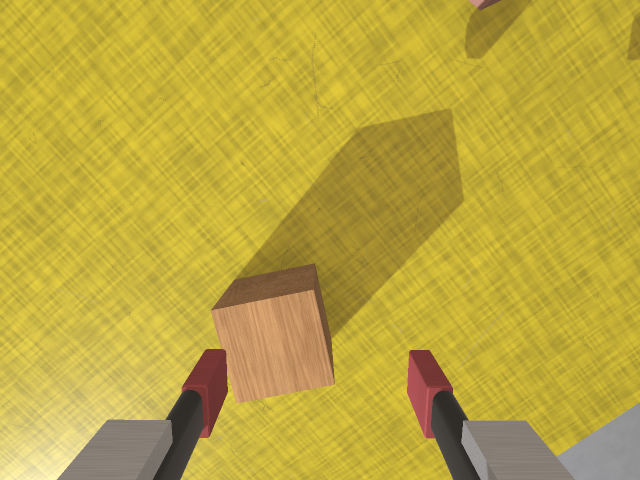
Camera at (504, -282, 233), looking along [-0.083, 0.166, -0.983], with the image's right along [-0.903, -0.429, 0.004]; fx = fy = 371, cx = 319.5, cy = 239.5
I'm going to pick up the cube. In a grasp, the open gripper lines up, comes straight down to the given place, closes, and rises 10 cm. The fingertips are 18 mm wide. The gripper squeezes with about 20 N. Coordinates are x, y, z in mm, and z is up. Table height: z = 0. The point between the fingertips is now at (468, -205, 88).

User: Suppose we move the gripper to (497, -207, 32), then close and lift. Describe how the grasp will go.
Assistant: It's held firmly, and lifts cleanly.

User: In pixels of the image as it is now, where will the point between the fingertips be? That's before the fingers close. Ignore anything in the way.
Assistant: (273, 295)

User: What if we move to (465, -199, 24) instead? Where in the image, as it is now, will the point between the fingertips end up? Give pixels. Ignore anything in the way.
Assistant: (318, 325)

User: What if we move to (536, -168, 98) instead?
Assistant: (123, 396)

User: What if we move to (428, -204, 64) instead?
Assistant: (390, 379)
